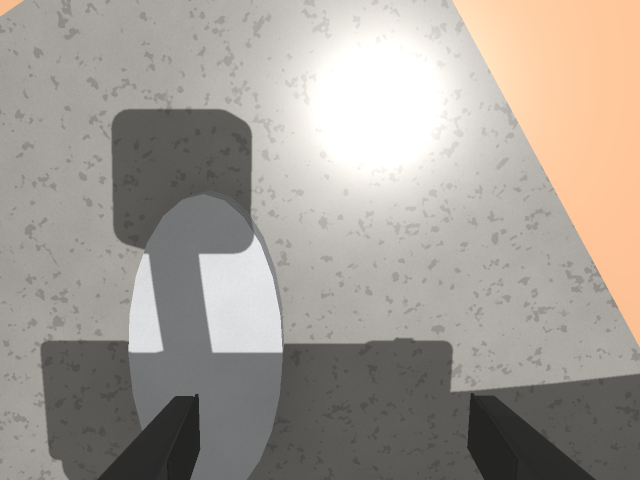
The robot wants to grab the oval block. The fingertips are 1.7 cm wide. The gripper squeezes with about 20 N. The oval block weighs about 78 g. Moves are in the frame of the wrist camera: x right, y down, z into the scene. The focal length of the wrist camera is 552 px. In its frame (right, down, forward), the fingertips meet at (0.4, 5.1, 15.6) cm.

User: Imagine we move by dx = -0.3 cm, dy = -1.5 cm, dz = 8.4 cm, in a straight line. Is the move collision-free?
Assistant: No.
